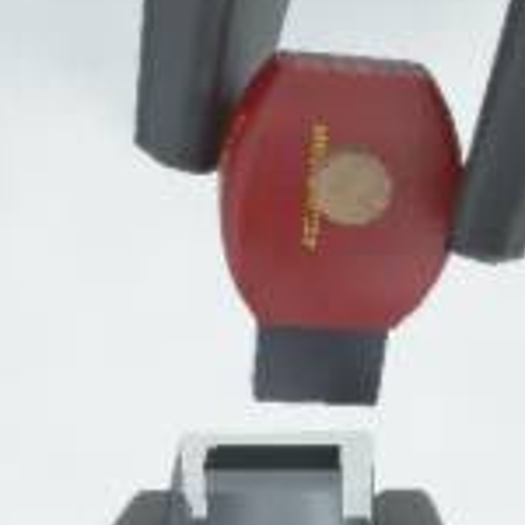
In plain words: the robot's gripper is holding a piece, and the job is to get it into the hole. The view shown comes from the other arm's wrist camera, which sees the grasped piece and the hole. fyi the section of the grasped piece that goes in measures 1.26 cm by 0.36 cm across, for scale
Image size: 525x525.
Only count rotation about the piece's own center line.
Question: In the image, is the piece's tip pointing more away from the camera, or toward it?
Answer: away

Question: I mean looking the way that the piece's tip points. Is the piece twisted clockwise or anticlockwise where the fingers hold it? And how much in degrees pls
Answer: anticlockwise, 22.4 deg

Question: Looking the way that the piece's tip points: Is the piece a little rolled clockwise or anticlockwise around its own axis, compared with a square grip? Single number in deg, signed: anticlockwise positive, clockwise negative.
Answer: 22.4

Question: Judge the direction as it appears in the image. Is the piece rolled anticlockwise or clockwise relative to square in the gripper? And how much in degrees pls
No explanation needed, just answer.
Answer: anticlockwise, 22.4 deg
